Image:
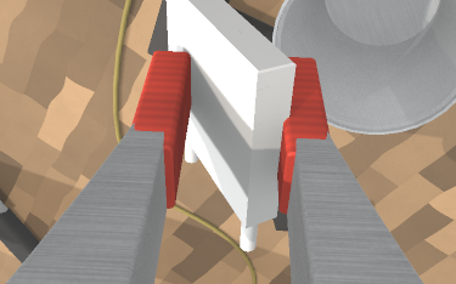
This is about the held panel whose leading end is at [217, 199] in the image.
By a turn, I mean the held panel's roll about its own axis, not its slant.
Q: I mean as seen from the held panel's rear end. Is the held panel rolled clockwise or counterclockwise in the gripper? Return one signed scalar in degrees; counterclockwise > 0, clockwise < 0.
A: 28
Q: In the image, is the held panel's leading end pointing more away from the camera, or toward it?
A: away
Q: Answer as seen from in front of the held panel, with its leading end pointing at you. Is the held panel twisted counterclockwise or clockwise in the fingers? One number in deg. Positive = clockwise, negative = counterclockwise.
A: 28
